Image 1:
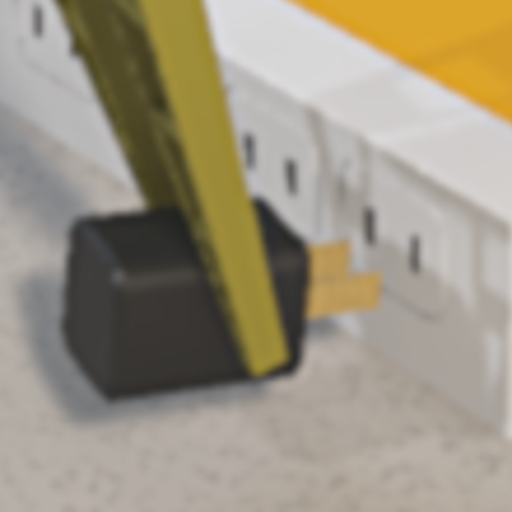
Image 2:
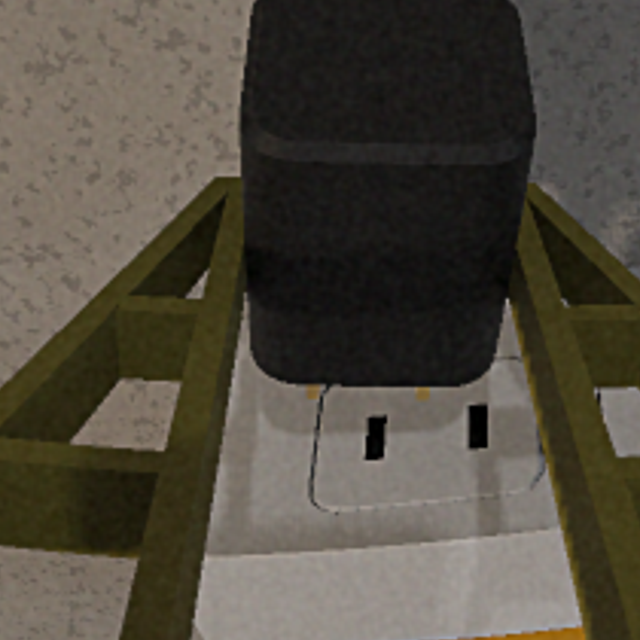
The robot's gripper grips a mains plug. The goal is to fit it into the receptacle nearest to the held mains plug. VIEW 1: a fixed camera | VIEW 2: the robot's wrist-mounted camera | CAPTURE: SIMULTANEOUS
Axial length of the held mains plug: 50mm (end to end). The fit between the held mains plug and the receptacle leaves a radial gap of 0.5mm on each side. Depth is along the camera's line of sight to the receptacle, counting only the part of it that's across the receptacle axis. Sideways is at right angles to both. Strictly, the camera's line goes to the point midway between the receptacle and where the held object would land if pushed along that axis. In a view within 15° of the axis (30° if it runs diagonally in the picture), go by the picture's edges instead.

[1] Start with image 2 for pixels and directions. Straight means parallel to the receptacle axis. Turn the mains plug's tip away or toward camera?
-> toward
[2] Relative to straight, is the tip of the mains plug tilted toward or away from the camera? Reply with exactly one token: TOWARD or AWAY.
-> AWAY
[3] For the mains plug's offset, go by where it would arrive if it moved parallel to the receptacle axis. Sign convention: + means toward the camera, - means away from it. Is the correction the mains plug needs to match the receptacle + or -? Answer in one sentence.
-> The correction is +.
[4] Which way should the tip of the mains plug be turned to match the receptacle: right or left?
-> Right
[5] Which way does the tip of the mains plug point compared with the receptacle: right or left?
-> Left
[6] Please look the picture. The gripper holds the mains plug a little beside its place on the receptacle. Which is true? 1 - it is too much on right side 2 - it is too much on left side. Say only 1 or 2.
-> 2
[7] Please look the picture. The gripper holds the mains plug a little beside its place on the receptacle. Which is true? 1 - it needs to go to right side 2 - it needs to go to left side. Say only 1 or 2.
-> 1
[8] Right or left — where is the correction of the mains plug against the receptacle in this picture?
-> Right
